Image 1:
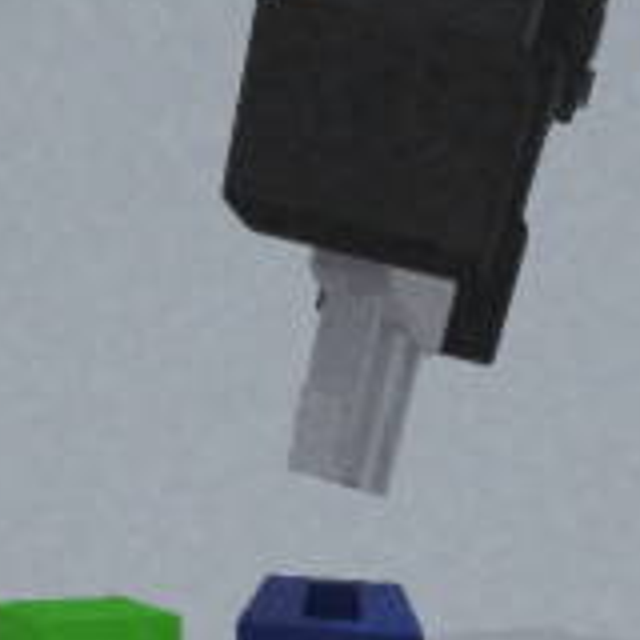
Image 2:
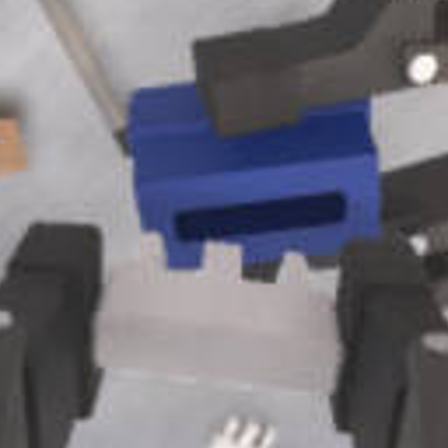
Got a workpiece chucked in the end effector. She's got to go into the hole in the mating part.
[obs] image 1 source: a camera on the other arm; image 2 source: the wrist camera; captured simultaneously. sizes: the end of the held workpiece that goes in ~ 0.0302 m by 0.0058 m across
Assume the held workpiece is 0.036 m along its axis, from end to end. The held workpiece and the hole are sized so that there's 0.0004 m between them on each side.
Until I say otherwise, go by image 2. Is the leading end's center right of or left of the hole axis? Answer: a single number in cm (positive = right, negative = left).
-0.74

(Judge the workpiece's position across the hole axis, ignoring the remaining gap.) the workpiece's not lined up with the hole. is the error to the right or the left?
to the left
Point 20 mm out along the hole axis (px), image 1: (345, 412)
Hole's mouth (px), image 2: (259, 217)
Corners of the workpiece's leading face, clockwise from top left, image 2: (143, 231), (303, 254), (297, 285), (140, 264)
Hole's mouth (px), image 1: (332, 599)
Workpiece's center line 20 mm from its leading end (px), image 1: (385, 299)
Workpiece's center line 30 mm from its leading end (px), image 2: (217, 338)

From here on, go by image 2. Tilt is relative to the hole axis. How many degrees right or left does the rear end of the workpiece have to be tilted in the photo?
2.0° right.

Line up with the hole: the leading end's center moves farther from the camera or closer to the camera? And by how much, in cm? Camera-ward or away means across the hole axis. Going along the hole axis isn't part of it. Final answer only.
0.00 cm
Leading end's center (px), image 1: (341, 484)
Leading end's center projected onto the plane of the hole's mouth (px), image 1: (333, 591)

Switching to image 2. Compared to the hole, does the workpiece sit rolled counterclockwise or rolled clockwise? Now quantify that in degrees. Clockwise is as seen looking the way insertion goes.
Clockwise, 14.9 degrees

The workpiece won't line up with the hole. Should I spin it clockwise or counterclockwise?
Spin it 14.9° counterclockwise.

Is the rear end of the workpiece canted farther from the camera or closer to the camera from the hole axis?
Closer

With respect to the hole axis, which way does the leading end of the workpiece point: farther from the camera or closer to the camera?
Farther
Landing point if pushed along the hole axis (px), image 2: (219, 222)

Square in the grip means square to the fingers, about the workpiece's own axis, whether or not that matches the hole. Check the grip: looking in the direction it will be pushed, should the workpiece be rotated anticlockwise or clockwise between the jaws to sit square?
It should be rotated anticlockwise between the jaws.
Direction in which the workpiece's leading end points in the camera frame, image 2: [0.01, -0.55, 0.83]
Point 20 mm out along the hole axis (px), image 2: (268, 278)
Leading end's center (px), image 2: (221, 259)
